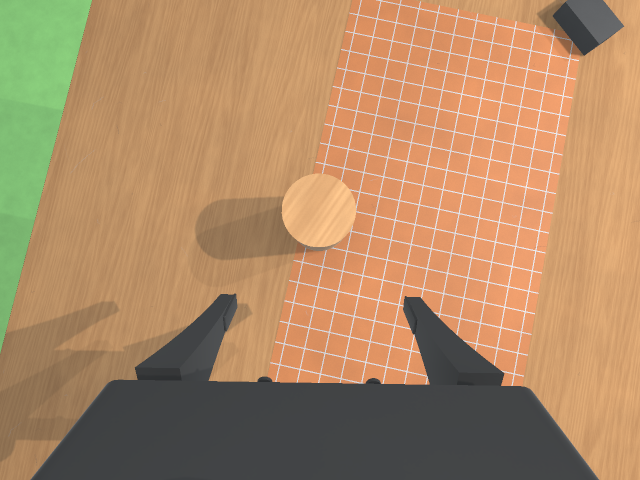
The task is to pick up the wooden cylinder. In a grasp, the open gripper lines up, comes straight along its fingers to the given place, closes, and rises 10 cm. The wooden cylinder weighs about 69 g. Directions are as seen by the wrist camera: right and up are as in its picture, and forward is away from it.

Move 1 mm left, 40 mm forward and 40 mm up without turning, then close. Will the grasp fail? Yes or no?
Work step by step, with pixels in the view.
Open fingertips: [251, 228] and [387, 230]
Their height above the table: 58 mm
Way in: clear.
The fingers overlap it by 11 mm from their tips.
Width at the pads: 43 mm
Once gripped, the pads press on it about 20° from head-on.
Weight: about 69 g
Center of mass: [319, 217]
The pads can hold that.
Answer: No
